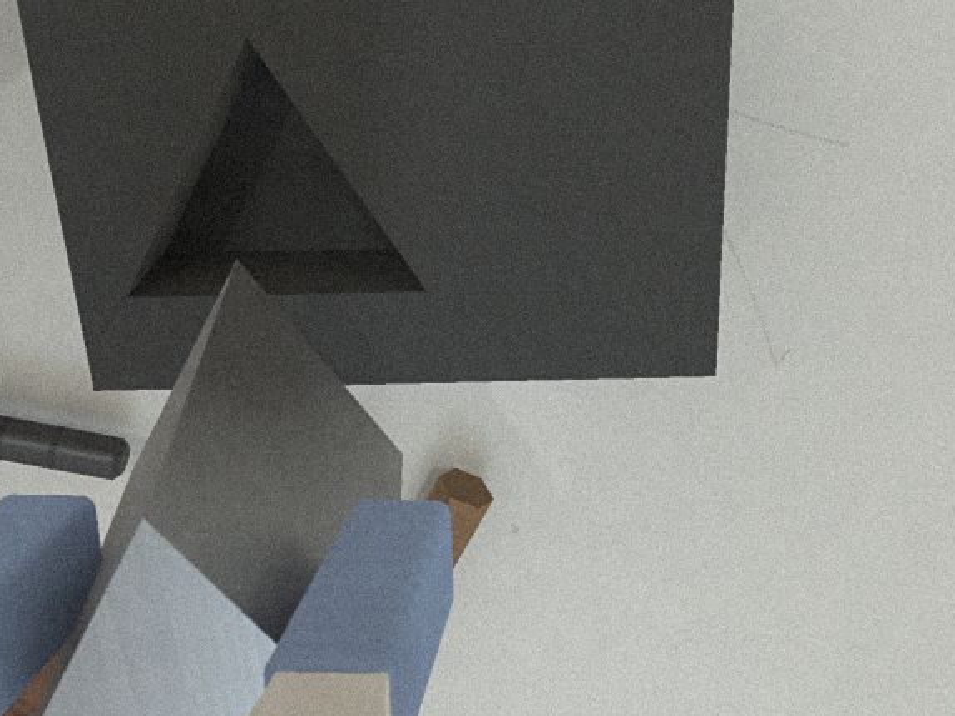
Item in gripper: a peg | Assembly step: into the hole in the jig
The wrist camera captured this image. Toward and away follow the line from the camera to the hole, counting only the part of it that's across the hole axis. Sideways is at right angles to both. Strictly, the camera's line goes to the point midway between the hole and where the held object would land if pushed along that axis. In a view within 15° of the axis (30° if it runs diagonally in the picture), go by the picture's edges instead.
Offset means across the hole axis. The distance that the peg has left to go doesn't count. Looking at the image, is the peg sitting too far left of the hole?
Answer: No
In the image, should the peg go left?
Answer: Yes
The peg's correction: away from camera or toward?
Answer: Toward the camera.
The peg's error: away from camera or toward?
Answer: Away from the camera.
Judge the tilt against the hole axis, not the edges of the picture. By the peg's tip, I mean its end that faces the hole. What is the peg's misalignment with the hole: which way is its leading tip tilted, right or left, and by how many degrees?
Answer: Left, 6 degrees
